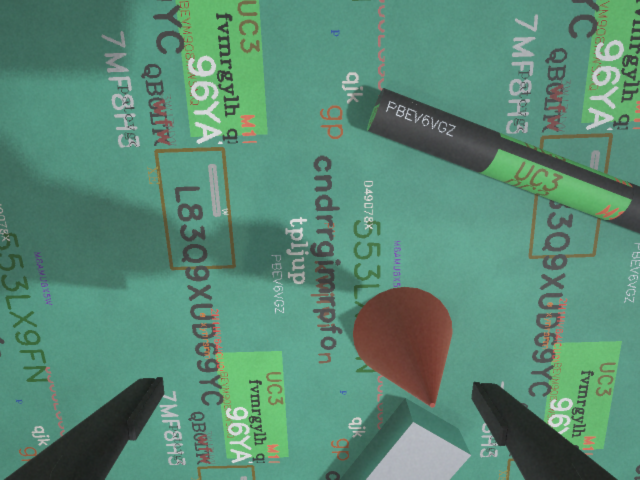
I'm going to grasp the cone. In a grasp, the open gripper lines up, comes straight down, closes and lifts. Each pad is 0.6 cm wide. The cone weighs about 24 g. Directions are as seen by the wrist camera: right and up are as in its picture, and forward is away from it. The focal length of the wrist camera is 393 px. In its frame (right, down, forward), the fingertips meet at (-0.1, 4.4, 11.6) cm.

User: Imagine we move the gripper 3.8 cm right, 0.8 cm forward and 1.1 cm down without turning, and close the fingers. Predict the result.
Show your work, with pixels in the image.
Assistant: Open fingertips: (295, 409) and (582, 413)
Their height above the table: 5.3 cm
Way in: clear.
Between the pads: nothing. They close 0.4 cm short of it.
Answer: The fingers miss it, and close on air.
